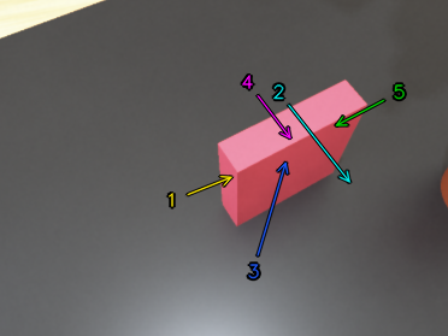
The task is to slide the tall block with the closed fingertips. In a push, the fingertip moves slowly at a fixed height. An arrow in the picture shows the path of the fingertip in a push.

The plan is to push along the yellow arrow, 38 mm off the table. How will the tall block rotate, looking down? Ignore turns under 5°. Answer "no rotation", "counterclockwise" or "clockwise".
no rotation
